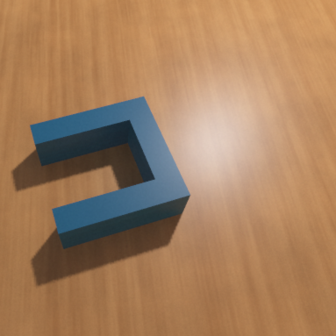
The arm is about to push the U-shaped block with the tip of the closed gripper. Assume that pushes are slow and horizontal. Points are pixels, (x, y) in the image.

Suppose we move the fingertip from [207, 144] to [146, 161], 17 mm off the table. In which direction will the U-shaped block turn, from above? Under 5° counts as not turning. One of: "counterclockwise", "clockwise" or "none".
none
